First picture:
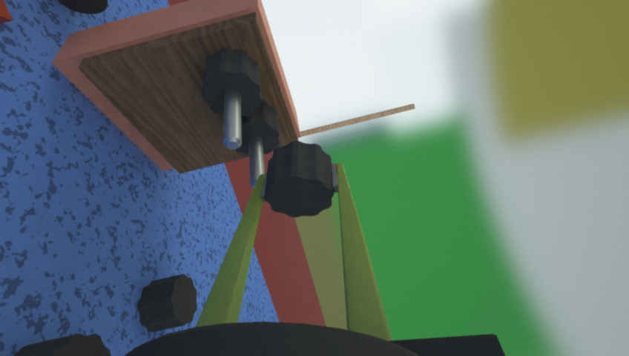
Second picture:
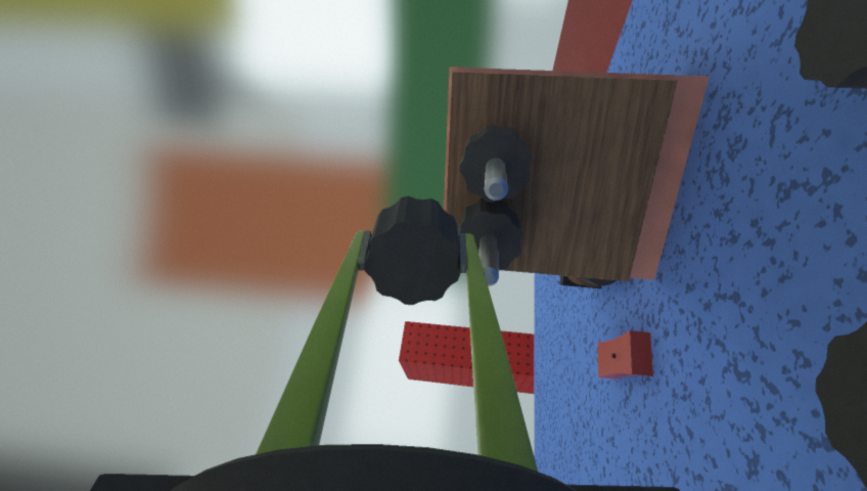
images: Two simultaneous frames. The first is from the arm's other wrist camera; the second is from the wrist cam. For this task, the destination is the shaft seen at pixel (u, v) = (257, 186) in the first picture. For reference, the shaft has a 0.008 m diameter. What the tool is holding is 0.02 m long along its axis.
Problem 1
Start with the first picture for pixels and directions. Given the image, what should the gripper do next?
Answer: Tilt the grasped knob's back end 8 degrees right and 3 degrees away from the camera, pivoting on its leading end. Shift the grasped knob 22 mm left and 22 mm away from the camera. Then push it straight on.
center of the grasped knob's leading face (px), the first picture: (300, 163)
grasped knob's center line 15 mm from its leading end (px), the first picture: (299, 188)
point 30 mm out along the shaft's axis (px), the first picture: (260, 238)
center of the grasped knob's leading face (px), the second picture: (416, 235)
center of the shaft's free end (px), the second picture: (496, 190)
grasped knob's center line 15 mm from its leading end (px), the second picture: (413, 256)
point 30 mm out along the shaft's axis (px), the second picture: (497, 220)
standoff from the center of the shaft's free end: 5 mm
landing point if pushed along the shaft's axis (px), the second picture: (418, 230)
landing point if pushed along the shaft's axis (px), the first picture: (298, 155)
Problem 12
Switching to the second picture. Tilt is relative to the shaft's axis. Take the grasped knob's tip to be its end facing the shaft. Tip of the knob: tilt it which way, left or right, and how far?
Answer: 8° to the right
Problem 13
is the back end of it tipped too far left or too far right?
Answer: right
